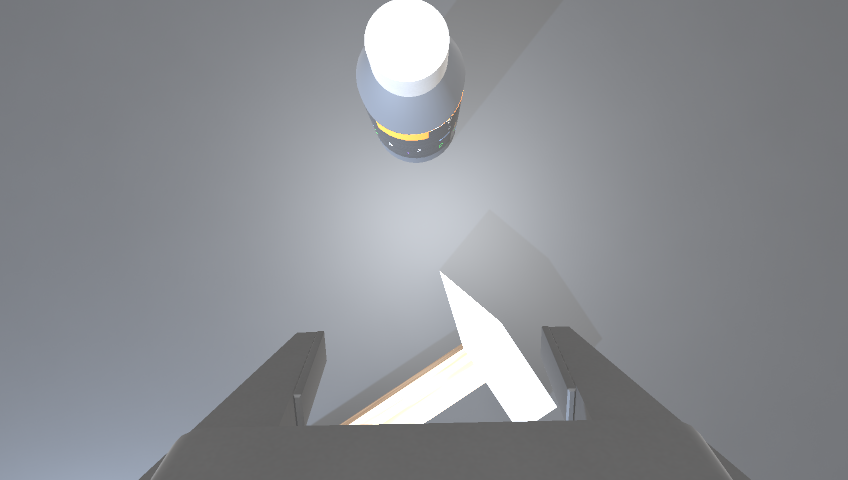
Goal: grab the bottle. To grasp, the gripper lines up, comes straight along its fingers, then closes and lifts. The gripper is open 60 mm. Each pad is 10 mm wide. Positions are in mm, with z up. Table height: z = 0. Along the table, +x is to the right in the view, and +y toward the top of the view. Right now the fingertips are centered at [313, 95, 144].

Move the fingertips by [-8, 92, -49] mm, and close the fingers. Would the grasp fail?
No

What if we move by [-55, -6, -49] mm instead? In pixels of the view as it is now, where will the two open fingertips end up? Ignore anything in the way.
[199, 342] and [364, 338]

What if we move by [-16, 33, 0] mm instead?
[270, 228] and [483, 223]

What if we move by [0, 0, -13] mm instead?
[333, 339] and [532, 334]
